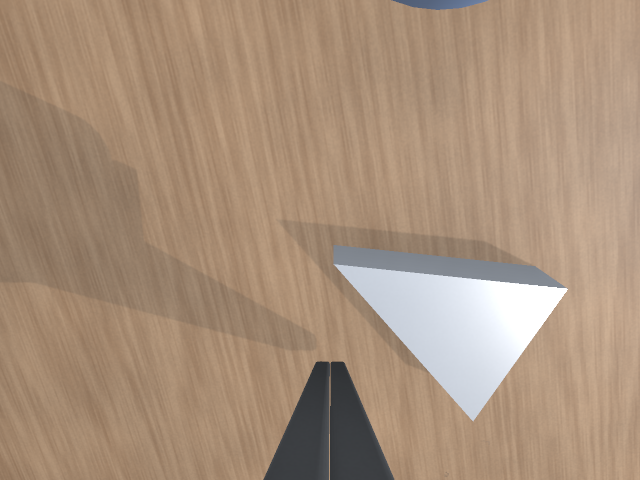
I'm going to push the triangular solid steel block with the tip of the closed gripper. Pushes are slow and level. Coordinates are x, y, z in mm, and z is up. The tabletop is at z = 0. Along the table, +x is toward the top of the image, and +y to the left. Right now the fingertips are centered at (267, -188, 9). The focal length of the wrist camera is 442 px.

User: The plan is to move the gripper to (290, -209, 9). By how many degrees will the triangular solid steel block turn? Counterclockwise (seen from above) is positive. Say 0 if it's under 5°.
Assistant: -25
